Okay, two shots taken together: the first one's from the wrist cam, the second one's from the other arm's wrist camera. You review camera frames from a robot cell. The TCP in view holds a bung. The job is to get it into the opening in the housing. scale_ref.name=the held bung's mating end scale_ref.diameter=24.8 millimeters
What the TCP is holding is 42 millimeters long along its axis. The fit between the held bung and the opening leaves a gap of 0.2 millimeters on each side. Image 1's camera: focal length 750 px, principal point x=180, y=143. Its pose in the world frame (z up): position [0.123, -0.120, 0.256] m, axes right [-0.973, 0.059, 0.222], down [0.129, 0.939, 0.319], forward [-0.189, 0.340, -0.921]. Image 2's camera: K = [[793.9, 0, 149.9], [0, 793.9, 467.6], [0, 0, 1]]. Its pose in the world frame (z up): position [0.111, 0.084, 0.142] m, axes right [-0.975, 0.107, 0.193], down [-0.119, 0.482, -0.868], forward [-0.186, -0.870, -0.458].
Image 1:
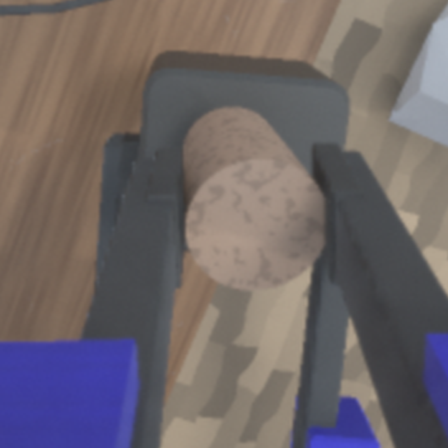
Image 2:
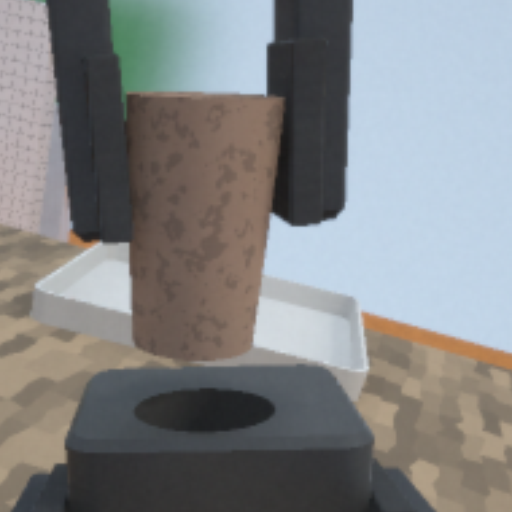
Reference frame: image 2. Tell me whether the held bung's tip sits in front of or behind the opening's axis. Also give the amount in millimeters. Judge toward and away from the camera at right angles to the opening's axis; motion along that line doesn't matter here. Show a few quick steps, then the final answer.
Image 2: tip at x=192, y=340, opening at x=204, y=408
Image 1: tip at x=230, y=153, opening at x=230, y=194
Let g be the gap along the axis, d the offset away from image 2's camera, and s the offset to the right in image 2
s ≈ -2.1 mm
In image 2 it looks 12.8 mm out along the axis: 0.95 g + 0.31 d = 12.8
In image 1 it looks -9.4 mm out along the axis: 0.29 g - 0.91 d + 0.31 s = -9.4
Solving: g = 9.4 mm, d = 12.6 mm
Final answer: behind, 12.6 mm
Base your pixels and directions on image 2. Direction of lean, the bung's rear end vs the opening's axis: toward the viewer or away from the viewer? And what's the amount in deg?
toward, 5 degrees
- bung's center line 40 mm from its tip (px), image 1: x=255, y=222
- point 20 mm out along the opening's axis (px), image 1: x=236, y=219
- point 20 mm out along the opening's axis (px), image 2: x=203, y=295
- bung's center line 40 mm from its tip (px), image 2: x=204, y=108
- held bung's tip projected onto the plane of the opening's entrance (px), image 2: x=193, y=388
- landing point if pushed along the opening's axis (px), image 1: x=227, y=144
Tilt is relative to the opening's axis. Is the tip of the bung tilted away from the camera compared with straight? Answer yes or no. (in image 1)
no
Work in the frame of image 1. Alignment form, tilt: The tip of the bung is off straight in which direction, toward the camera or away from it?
The tip is off straight by 6° toward the camera.
